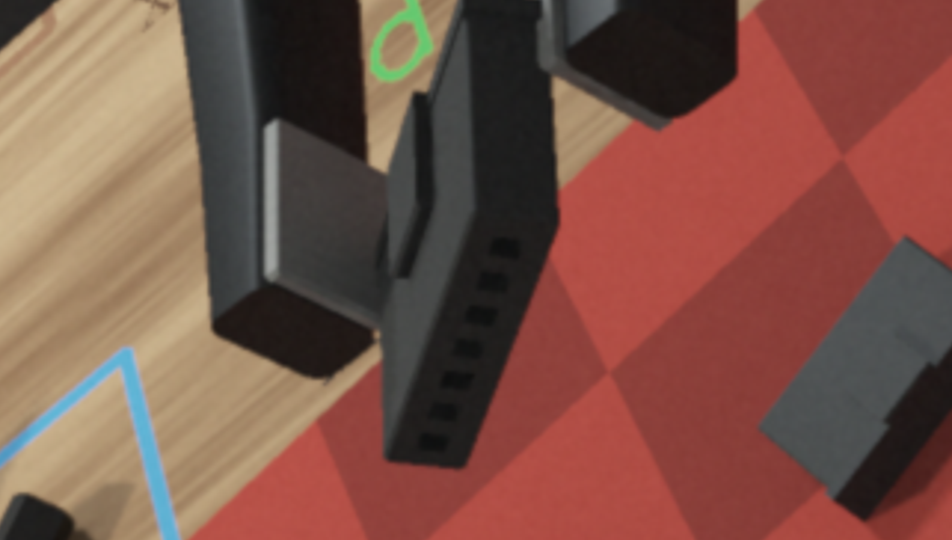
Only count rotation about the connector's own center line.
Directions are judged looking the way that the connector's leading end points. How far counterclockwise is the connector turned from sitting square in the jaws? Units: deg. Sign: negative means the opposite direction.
-28
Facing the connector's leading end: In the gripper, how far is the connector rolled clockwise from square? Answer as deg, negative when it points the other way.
-28
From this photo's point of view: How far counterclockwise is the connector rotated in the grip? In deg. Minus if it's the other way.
28
